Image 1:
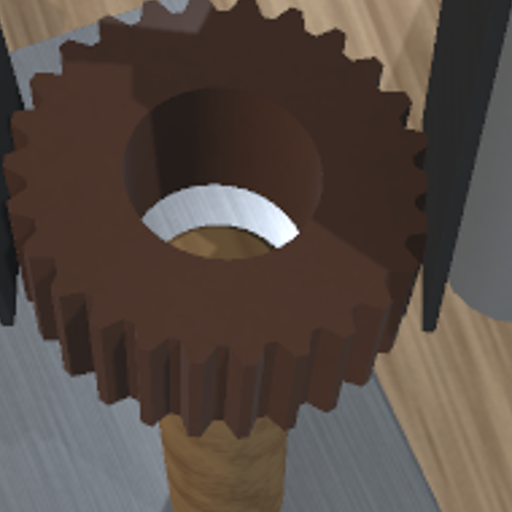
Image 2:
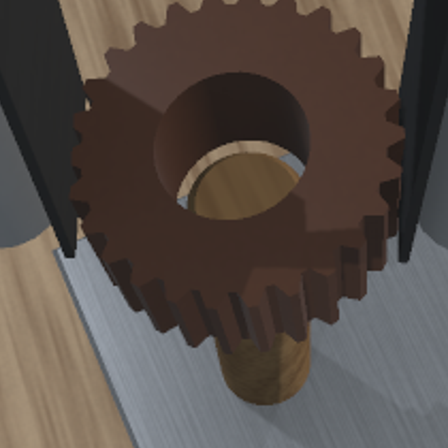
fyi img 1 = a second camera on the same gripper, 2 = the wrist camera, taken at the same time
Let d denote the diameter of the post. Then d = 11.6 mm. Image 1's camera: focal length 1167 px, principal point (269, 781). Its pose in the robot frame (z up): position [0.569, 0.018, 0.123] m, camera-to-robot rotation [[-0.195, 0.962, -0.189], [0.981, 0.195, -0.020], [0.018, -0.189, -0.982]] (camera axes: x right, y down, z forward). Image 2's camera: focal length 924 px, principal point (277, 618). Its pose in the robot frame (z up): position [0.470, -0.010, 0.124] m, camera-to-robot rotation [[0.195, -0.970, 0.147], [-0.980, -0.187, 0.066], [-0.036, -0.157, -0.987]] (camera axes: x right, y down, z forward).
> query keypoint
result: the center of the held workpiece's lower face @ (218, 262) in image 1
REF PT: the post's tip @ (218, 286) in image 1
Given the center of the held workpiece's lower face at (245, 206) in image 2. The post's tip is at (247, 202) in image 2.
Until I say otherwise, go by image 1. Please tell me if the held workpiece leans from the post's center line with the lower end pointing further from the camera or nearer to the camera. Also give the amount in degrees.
nearer, 2°

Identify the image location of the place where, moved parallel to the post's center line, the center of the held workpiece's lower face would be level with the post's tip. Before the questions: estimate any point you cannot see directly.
(218, 272)

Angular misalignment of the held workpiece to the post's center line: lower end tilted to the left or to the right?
left

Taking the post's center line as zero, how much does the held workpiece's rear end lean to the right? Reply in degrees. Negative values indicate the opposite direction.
4

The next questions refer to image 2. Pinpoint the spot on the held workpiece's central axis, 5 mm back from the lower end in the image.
(238, 173)

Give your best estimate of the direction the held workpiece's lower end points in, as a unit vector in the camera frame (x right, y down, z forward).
[0.10, 0.12, 0.99]

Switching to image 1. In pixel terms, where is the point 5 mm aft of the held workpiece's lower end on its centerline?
(221, 213)

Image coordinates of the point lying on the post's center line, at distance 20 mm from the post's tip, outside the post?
(209, 69)

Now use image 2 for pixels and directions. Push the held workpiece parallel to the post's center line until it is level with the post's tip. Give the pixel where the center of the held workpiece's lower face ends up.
(246, 213)

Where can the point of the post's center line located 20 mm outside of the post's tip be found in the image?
(227, 31)

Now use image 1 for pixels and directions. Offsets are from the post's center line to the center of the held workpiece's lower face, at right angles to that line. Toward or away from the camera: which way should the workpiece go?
Toward the camera

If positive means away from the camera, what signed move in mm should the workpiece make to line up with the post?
-1.2 mm
